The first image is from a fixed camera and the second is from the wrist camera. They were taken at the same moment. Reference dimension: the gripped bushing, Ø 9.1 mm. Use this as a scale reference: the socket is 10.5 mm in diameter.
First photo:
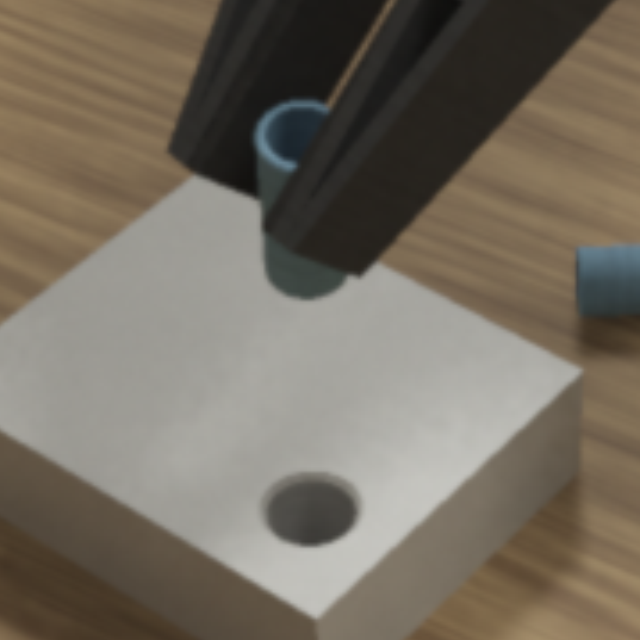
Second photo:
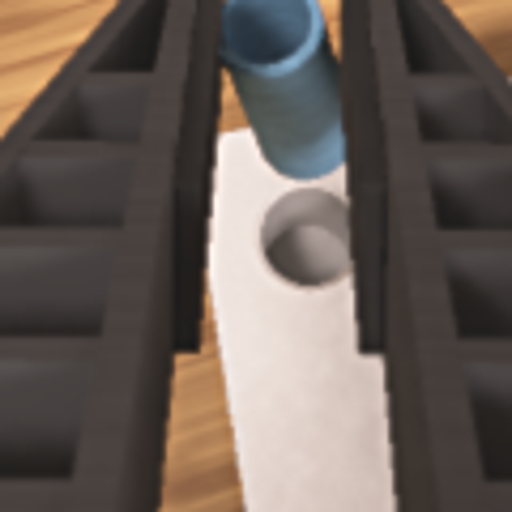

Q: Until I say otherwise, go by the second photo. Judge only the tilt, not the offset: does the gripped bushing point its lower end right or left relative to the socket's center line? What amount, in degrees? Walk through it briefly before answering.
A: Lower end at x=306, y=132
20 mm back along its center line: x=269, y=27
If it were straight, that would be at x=310, y=48
The difference has a component of 42.7 px left
At about 12.31 px/mm, that's 42.7 / 12.31 = 3.5 mm
Its upper end leans asin(3.5 / 20) = 10° that way, so its lower end points right
=> Right, 10 degrees

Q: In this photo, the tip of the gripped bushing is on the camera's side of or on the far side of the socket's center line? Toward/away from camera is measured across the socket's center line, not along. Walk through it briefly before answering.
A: The second photo: lower end at x=306, y=132, socket at x=308, y=233
The first photo: lower end at x=307, y=264, socket at x=311, y=508
Let g be the gap along the axis, d the offset away from the second photo's camera, and s the offset to the right in the second photo
s ≈ -0.7 mm
In the second photo it looks 8.6 mm out along the axis: 0.27 g + 0.96 d + 0.01 s = 8.6
In the first photo it looks 25.4 mm out along the axis: 0.69 g - 0.39 d + 0.61 s = 25.4
Solving: g = 36.7 mm, d = -1.3 mm
=> Camera's side

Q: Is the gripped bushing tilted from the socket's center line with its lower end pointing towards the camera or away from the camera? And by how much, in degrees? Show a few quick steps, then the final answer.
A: Lower end at x=306, y=132
20 mm back along its center line: x=269, y=27
If it were straight, that would be at x=310, y=48
The difference has a component of 20.1 px away from the camera
At about 11.77 px/mm, that's 20.1 / 11.77 = 1.7 mm
Its upper end leans asin(1.7 / 20) = 5° that way, so its lower end points towards the camera
=> Towards, 5 degrees

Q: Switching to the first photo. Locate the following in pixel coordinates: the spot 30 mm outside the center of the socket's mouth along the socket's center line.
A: x=295, y=314

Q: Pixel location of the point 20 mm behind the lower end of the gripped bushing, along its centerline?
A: x=302, y=139

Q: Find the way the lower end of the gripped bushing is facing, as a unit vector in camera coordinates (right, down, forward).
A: [-0.04, 0.48, 0.88]

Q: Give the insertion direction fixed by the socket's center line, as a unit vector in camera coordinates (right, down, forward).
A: [0.00, 0.64, 0.77]

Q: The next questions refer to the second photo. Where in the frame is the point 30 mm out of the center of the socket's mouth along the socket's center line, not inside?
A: x=314, y=140

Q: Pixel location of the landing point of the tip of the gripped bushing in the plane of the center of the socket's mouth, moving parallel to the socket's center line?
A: x=301, y=247

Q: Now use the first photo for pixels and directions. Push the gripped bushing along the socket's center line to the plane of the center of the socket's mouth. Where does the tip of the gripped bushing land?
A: x=325, y=506
